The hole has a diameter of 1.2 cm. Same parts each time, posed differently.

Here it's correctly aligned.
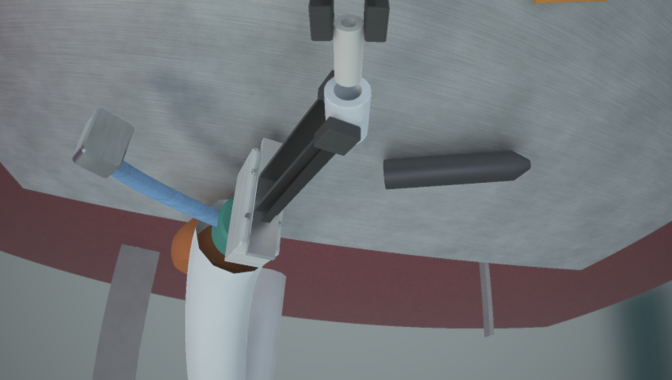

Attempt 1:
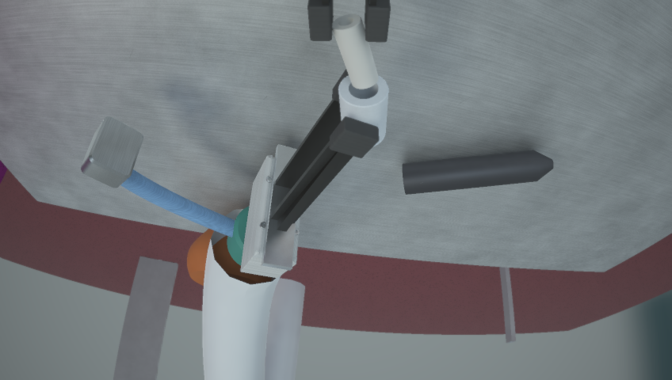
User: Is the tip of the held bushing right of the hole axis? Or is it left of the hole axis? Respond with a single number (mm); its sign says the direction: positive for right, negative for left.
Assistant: 0.6

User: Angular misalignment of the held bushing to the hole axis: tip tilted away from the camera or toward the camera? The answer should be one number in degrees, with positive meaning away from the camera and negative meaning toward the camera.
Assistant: -5
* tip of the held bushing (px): (364, 79)
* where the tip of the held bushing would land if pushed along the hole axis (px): (365, 84)
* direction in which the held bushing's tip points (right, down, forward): [0.29, 0.54, 0.79]

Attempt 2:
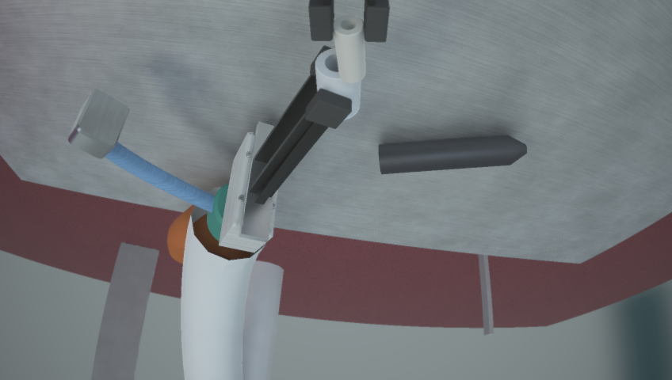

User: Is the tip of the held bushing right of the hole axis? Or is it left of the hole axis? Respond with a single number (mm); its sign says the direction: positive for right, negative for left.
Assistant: 5.7

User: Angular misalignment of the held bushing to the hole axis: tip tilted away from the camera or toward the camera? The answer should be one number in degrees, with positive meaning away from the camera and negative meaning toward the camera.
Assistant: 7
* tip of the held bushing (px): (352, 72)
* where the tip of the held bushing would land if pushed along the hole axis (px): (352, 74)
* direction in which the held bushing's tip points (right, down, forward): [0.09, 0.34, 0.94]

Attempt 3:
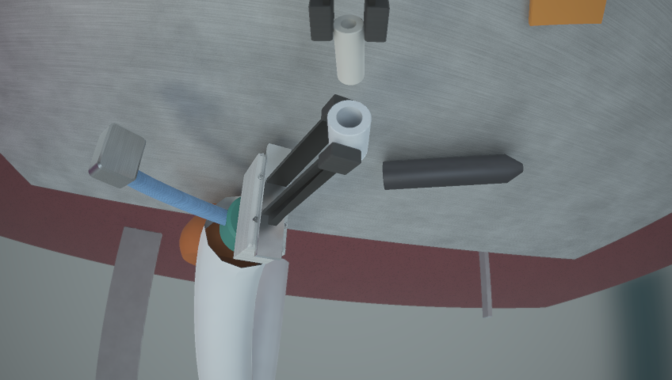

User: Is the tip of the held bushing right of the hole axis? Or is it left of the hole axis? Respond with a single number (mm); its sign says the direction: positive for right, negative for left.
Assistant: 0.1

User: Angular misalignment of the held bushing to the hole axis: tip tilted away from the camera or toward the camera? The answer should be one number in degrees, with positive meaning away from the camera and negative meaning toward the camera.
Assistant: 0
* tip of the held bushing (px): (350, 74)
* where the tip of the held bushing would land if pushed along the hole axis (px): (349, 108)
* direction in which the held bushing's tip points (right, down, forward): [0.06, 0.39, 0.92]

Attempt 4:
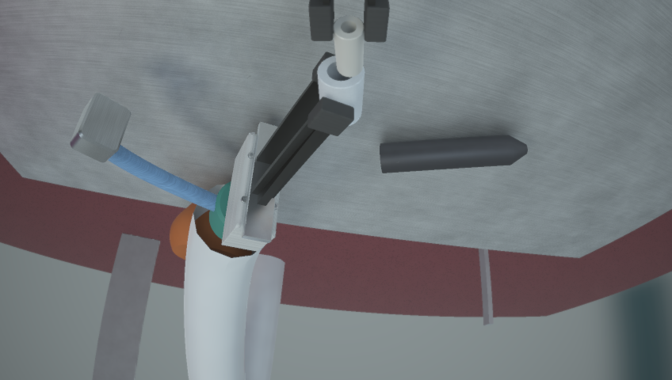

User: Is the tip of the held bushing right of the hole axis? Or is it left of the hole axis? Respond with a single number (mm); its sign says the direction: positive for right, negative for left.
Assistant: 3.7

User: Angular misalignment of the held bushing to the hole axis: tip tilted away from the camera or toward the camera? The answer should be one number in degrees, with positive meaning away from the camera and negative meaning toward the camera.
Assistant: 15
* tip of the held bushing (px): (349, 65)
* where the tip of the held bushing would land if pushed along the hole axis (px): (349, 71)
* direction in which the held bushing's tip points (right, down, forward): [0.05, 0.18, 0.98]

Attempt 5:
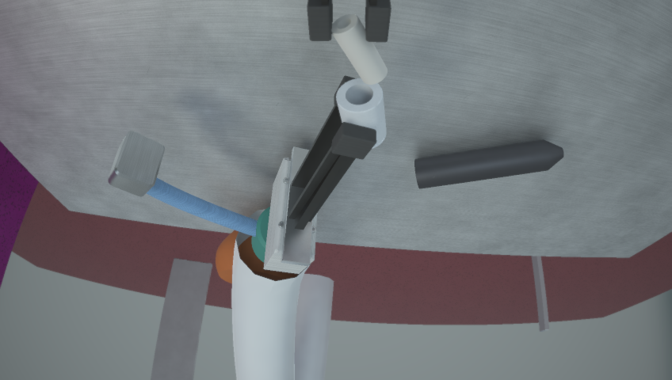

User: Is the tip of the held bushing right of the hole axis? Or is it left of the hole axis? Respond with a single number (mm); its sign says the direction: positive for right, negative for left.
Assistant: 7.5

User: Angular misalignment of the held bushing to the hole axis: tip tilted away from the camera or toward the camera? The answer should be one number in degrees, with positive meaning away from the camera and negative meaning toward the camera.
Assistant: -2
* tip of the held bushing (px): (374, 74)
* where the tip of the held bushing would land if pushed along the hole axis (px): (376, 92)
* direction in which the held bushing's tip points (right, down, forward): [0.45, 0.42, 0.78]

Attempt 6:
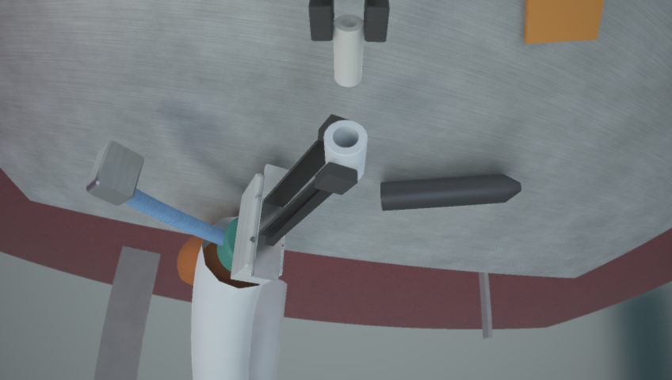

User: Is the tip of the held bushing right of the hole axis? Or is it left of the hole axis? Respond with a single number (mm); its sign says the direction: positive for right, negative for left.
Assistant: 0.5

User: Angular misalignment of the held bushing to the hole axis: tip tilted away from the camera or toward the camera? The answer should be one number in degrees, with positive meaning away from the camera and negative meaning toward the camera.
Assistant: 0
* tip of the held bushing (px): (348, 77)
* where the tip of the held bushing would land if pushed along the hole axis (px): (347, 121)
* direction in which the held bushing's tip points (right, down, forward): [0.01, 0.45, 0.89]

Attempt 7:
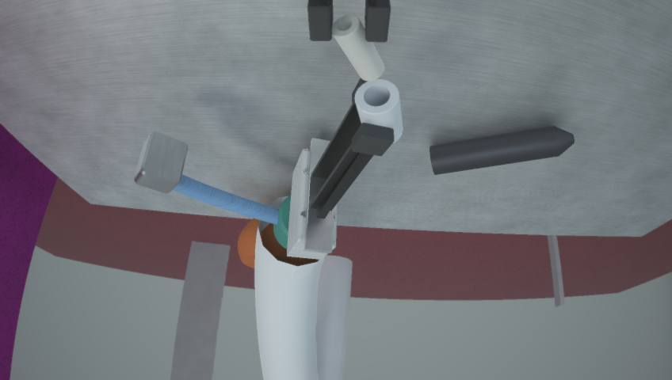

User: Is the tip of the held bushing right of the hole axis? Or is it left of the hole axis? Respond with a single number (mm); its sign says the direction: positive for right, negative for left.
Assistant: 0.1

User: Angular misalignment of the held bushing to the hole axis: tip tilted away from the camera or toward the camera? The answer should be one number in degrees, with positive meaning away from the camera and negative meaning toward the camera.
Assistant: 2
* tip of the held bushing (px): (371, 70)
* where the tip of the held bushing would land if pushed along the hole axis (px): (377, 96)
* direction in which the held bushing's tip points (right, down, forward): [0.41, 0.31, 0.86]
